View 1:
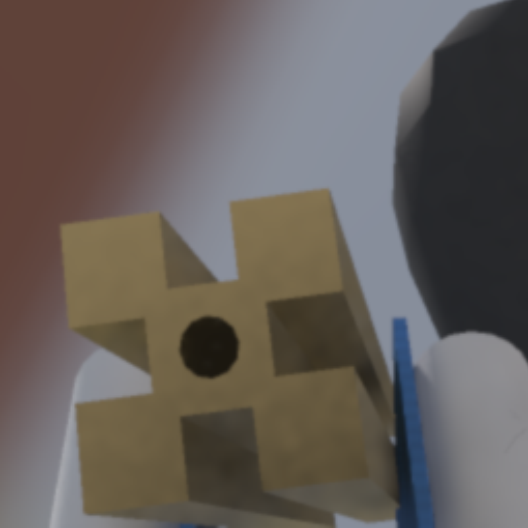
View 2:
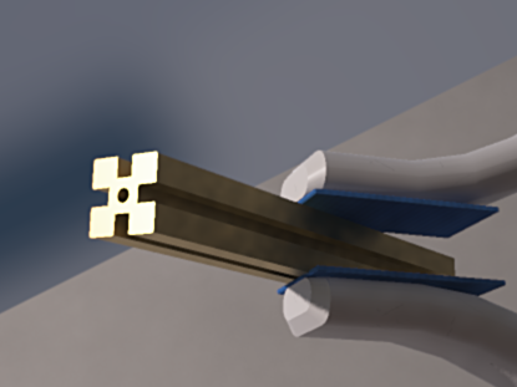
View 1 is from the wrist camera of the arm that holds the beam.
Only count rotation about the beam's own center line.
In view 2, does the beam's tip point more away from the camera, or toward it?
Toward
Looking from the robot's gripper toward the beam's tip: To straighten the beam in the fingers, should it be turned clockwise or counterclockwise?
Clockwise
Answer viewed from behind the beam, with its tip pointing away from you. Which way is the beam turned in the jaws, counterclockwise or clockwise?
Counterclockwise
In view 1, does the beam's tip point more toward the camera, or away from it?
Away
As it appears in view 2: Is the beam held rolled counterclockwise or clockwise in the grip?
Clockwise
